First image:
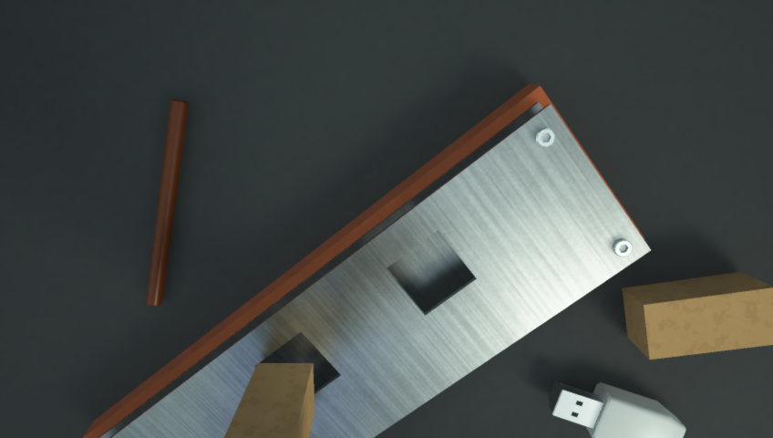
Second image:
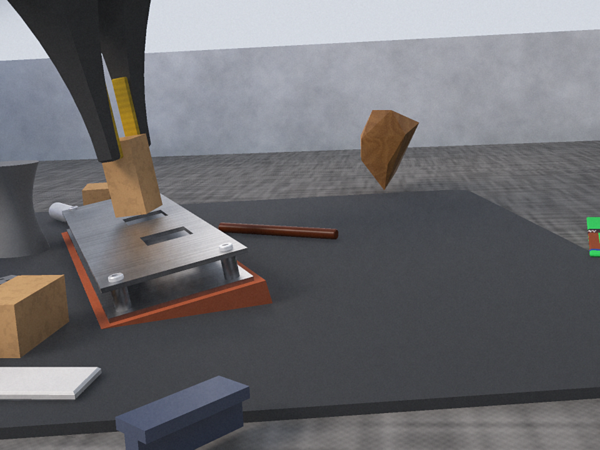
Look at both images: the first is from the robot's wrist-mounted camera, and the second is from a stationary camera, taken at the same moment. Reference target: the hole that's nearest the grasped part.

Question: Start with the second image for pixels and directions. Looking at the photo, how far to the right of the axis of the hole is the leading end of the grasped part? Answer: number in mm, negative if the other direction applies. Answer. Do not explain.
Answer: -1.6
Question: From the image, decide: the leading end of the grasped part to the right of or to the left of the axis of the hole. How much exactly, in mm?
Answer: 1.6 mm left
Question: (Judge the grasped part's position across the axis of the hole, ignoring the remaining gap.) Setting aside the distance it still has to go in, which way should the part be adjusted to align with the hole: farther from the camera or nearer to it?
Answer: Nearer
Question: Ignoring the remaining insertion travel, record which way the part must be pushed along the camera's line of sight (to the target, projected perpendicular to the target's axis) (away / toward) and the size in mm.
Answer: Toward, 4.3 mm
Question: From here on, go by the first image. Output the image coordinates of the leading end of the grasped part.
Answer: [286, 387]
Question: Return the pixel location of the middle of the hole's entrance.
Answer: [297, 370]
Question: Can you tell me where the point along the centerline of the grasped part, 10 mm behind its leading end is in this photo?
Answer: [279, 410]
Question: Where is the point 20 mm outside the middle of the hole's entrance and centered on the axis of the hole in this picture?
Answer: [283, 418]
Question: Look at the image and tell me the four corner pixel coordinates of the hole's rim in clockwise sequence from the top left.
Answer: [254, 366], [301, 331], [341, 375], [295, 408]
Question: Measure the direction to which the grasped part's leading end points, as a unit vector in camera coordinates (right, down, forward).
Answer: [0.00, -0.27, 0.96]
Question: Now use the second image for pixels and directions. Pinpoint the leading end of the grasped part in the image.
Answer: [139, 211]
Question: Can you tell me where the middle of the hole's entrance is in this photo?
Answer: [144, 217]
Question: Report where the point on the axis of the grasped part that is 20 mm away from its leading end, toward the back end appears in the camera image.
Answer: [128, 165]
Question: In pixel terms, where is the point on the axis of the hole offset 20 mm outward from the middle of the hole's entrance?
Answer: [133, 171]
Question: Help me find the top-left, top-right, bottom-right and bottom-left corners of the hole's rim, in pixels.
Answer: [122, 219], [160, 209], [168, 215], [128, 225]
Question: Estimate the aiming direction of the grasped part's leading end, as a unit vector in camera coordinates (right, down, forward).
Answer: [0.18, 0.95, 0.24]
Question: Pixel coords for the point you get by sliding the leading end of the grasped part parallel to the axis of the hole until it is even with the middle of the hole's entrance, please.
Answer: [140, 216]
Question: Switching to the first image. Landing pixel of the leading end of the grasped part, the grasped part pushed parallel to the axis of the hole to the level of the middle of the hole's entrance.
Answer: [288, 382]
